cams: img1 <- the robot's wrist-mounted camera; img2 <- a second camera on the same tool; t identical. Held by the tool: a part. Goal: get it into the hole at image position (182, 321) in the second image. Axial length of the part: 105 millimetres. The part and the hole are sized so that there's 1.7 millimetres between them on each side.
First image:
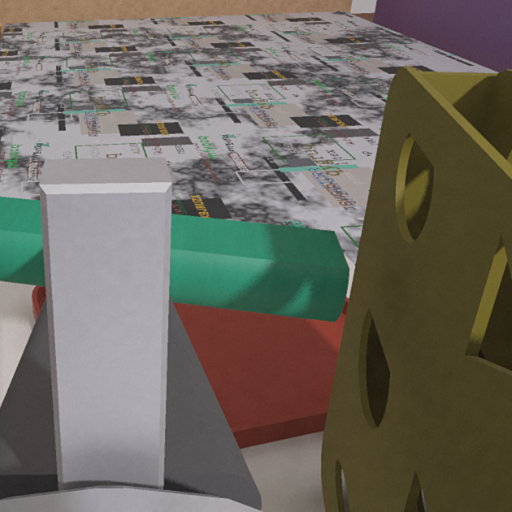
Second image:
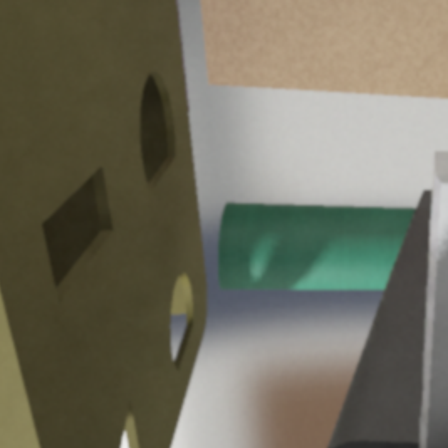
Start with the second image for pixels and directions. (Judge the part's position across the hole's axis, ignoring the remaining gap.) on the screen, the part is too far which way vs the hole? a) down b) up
b

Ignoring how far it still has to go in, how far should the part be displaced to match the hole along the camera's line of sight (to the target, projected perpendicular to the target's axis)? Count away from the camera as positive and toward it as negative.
+14.9 mm

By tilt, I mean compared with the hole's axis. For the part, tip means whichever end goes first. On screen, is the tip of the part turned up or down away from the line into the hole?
up

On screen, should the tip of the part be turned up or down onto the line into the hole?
down

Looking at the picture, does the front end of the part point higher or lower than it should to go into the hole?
higher
